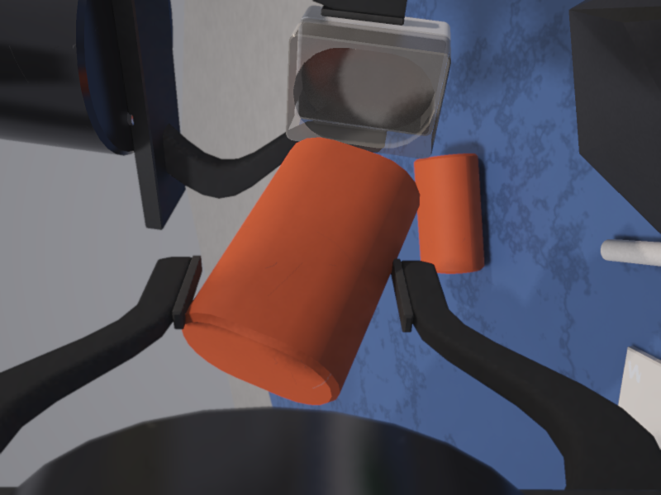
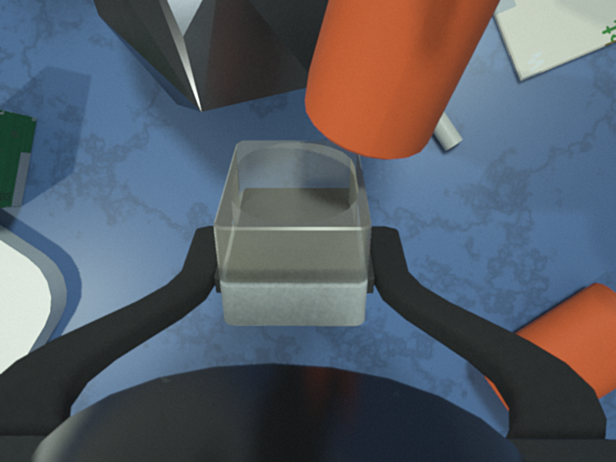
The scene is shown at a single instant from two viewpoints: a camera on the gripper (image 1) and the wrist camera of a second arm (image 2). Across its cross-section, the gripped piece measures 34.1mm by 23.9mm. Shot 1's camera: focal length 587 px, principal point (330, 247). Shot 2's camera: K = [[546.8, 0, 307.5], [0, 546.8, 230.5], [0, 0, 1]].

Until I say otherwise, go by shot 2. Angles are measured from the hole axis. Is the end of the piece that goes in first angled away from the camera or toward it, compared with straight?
away
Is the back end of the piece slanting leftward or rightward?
It slants rightward.
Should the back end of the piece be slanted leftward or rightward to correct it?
It should be slanted leftward.
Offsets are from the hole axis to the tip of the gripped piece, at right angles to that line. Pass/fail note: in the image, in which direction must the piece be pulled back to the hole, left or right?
Left
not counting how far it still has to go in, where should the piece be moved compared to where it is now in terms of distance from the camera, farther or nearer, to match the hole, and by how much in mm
nearer, 1.4 mm
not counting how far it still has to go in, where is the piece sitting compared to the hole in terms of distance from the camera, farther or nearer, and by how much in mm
farther, 1.4 mm
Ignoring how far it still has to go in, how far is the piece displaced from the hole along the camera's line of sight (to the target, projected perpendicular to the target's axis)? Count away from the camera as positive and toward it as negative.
+1.4 mm
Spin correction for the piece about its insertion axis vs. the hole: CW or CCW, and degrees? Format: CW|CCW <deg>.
CCW 2
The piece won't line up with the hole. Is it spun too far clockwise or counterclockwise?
It's spun 2° too far clockwise.
